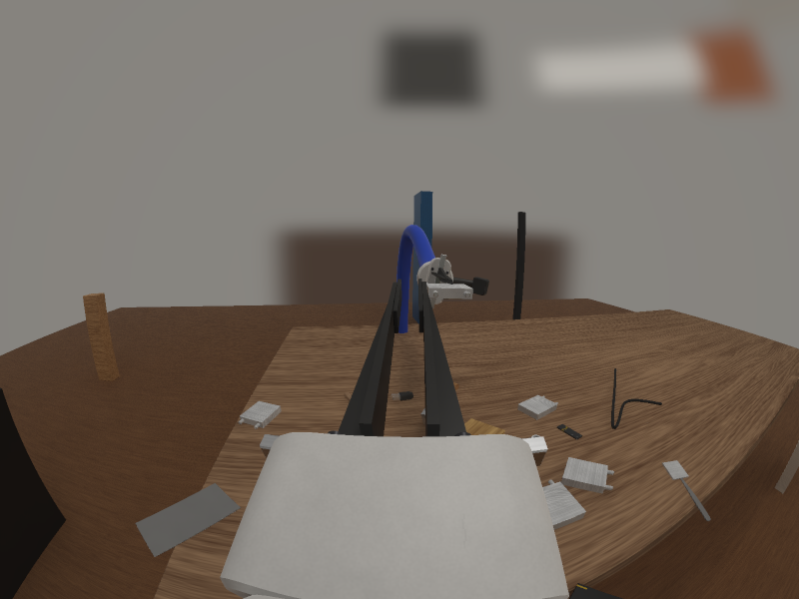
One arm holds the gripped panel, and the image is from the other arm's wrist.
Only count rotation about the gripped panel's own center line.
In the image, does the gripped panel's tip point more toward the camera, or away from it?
Toward
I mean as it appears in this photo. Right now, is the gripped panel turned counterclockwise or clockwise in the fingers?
Counterclockwise
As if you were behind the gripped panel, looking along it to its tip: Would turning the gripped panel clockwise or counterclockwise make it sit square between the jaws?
Counterclockwise
